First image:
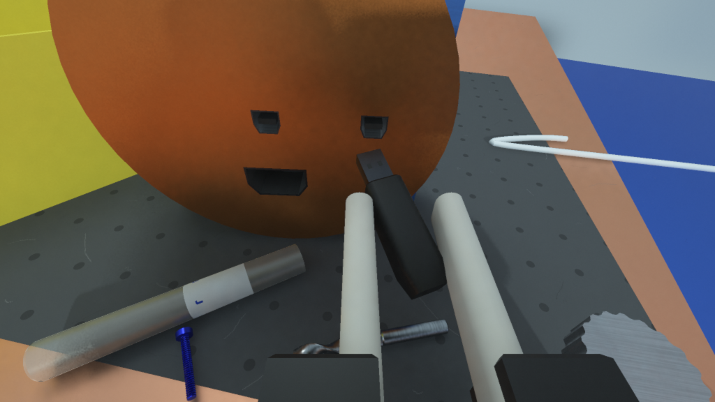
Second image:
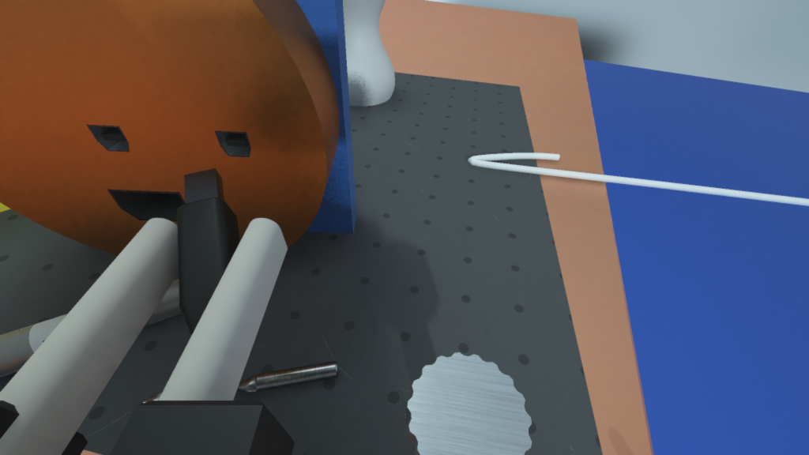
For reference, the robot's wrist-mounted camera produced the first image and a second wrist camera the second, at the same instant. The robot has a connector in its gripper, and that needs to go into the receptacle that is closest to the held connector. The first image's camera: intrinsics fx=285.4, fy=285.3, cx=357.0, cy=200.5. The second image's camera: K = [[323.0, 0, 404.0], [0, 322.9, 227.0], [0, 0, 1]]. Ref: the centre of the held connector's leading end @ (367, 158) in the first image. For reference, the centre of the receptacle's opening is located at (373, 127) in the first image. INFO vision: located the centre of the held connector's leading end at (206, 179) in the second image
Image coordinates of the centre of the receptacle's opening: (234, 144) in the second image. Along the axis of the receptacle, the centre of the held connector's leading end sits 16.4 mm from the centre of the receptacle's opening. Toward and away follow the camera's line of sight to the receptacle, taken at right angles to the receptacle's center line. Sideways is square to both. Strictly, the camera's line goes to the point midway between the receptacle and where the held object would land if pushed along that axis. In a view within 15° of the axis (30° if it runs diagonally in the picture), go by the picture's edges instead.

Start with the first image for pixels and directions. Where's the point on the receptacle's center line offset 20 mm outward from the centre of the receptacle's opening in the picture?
(376, 159)
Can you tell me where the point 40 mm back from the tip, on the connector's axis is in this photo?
(421, 274)
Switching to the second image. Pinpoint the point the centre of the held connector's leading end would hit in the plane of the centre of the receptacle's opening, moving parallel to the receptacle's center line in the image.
(228, 149)
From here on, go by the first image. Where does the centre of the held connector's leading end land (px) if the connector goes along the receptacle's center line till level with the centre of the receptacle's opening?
(366, 132)
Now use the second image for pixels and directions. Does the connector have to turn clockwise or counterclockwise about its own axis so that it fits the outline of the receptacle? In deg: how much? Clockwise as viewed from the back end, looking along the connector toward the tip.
clockwise, 3 degrees
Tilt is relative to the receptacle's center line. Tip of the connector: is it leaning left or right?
Left.
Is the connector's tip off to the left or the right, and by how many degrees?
The left, 26°
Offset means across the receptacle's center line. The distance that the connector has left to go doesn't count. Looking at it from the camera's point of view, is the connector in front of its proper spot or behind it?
behind
